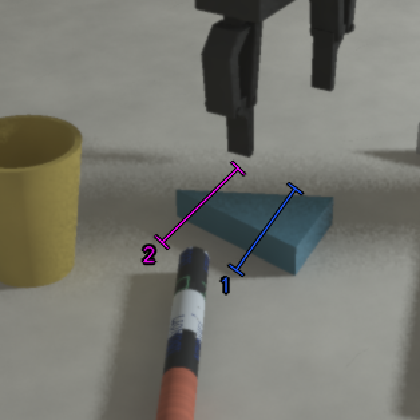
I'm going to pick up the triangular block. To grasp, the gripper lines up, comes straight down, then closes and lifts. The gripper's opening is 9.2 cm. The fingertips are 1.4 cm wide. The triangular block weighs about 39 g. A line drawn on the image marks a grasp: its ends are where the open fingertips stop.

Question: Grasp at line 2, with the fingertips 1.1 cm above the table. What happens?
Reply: It's held firmly, and lifts cleanly.
